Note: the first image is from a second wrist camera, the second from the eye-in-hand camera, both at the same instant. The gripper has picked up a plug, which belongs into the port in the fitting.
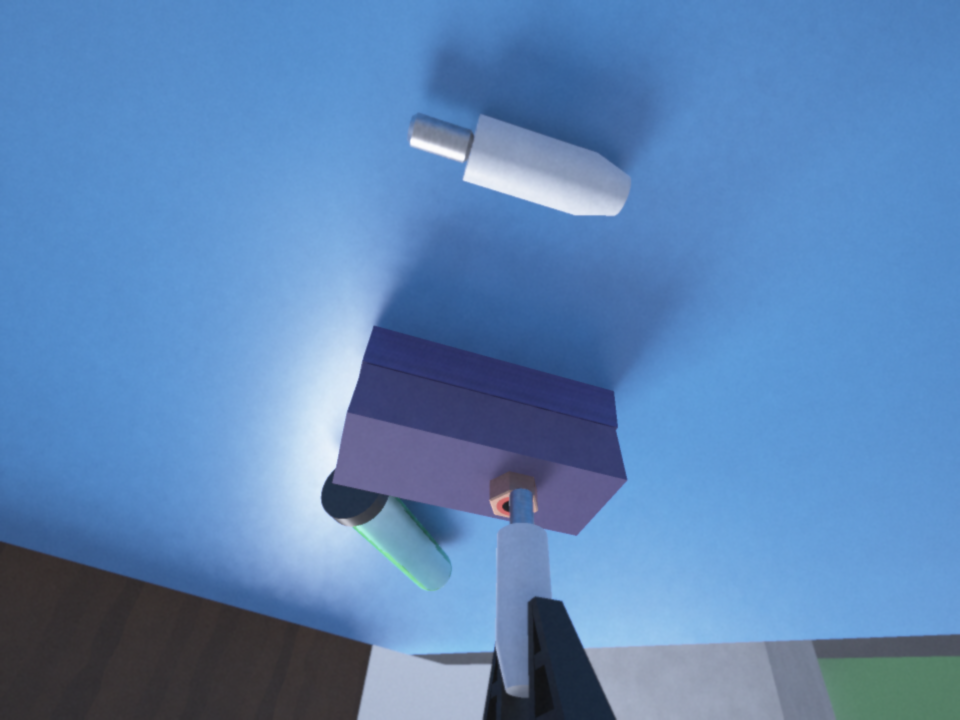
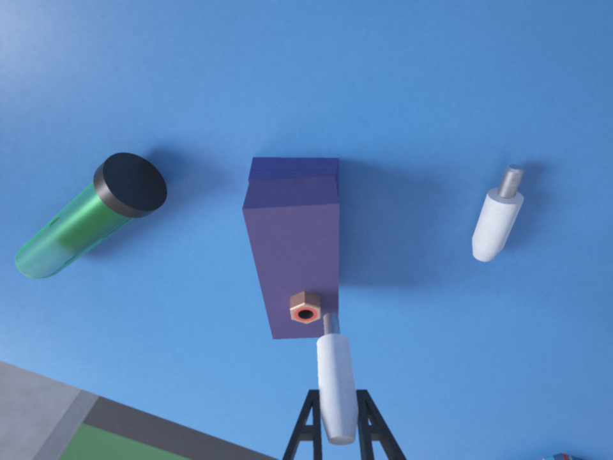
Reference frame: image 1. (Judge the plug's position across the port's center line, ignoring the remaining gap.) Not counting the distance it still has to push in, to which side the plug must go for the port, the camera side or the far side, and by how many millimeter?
To the far side, 9.3 mm.
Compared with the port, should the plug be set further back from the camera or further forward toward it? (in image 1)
Further back
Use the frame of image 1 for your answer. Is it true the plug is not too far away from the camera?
Yes
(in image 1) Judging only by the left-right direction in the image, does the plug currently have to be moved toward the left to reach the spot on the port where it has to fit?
Yes
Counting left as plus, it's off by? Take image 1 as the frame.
-1.8 mm
